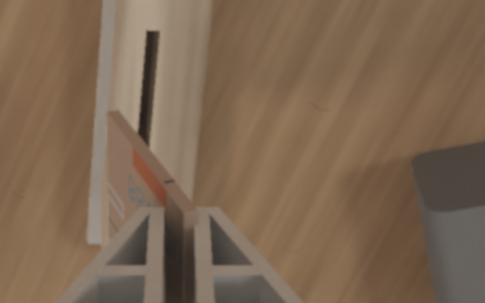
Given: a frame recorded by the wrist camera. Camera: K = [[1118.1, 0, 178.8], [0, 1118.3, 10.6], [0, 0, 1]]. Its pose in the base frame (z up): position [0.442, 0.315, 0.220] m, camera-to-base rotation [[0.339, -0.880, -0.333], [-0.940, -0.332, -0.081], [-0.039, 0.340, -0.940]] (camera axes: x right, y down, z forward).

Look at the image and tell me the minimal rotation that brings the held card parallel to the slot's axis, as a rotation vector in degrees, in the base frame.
[-18, -4, 0]
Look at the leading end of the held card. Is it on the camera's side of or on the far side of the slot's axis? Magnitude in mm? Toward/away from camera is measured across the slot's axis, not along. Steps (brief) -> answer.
Leading end at [113, 175], slot at [147, 91]
Gap along the axis ≈ 26.0 mm
Pushed straight in, it lands at [110, 107]
Its miss has a component of 12.4 px away from the camera
Scale that way ≈ 4.9 px/mm
Offset = 12.4 / 4.9 = 2.5 mm
Answer: 2.5 mm to the far side
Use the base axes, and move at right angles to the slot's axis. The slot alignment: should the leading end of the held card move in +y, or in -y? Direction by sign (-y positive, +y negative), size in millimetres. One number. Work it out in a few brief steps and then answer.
Move right ≈ 7.1 mm, along [0.39, -0.91, -0.11]
Move away from the camera ≈ -2.5 mm, along [-0.92, -0.39, -0.02]
y: 7.1 × -0.91 + -2.5 × -0.39 = -5.5 mm
Answer: 5.5
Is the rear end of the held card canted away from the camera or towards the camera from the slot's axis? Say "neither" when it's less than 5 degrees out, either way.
neither
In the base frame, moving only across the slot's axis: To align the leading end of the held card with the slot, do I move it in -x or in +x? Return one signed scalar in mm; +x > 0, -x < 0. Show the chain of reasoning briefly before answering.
Move right ≈ 7.1 mm, along [0.39, -0.91, -0.11]
Move away from the camera ≈ -2.5 mm, along [-0.92, -0.39, -0.02]
x: 7.1 × 0.39 + -2.5 × -0.92 = 5.1 mm
Answer: 5.1
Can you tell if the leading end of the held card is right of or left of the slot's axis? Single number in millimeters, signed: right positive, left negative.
-7.1
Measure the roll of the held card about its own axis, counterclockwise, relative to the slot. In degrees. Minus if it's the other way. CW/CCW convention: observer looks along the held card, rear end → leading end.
5
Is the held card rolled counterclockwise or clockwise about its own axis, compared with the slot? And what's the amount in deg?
5 degrees counterclockwise
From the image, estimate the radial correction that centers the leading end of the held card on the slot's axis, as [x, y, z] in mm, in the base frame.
[5.1, -5.5, -0.8]
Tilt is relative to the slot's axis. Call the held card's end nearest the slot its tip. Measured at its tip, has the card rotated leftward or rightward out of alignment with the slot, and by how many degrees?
Leftward, 18°
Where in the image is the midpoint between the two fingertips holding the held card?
[179, 260]
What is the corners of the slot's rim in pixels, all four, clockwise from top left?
[146, 30], [160, 30], [149, 150], [136, 150]
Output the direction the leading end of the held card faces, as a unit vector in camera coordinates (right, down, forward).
[-0.39, -0.36, 0.85]
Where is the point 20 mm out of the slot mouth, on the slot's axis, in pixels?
[153, 141]
